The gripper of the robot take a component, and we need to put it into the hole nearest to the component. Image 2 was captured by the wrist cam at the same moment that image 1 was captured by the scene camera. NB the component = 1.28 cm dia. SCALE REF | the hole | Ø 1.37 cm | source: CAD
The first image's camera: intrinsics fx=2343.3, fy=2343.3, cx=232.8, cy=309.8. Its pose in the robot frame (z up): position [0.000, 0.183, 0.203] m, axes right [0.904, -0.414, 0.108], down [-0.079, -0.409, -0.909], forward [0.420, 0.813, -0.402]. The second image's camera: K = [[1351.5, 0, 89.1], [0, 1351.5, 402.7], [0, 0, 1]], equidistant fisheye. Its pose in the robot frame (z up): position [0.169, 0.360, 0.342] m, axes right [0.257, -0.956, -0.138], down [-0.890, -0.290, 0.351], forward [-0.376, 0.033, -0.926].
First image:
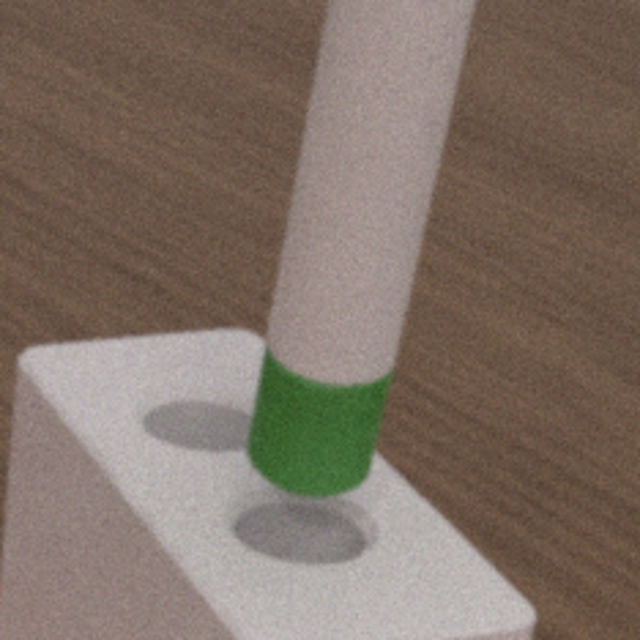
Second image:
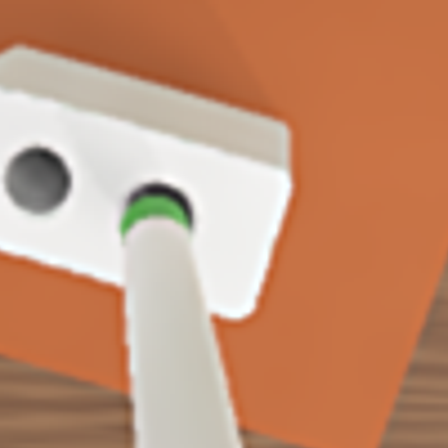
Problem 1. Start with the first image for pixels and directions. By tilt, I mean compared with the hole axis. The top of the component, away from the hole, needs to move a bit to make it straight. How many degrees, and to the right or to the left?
3° to the left
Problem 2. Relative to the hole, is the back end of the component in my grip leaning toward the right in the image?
Yes
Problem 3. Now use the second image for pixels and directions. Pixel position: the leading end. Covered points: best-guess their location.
(153, 227)
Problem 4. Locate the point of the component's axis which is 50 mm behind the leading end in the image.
(168, 322)
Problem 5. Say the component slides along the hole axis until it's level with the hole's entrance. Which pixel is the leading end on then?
(156, 219)
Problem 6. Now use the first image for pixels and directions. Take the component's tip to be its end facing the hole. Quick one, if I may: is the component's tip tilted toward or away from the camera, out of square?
Away
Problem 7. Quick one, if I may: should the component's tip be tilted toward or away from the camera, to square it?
Toward
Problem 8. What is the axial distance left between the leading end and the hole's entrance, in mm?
7.1 mm
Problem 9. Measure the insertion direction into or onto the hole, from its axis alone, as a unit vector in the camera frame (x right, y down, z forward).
[-0.11, 0.91, 0.40]
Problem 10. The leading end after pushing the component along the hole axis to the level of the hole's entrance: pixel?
(298, 525)
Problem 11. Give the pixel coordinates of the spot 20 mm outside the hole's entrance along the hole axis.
(325, 349)
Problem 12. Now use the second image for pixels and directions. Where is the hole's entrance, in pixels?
(157, 217)
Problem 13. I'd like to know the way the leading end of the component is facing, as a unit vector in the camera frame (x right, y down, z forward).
[0.00, -0.41, 0.91]
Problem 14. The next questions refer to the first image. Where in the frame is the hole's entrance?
(301, 524)
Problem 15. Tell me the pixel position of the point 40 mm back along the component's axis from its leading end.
(377, 120)
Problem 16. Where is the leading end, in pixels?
(307, 464)
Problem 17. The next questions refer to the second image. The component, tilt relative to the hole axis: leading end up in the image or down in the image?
up
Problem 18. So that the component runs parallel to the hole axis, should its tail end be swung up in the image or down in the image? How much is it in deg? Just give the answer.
up, 4°
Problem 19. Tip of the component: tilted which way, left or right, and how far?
8° to the left
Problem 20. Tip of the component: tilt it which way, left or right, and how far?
8° to the right
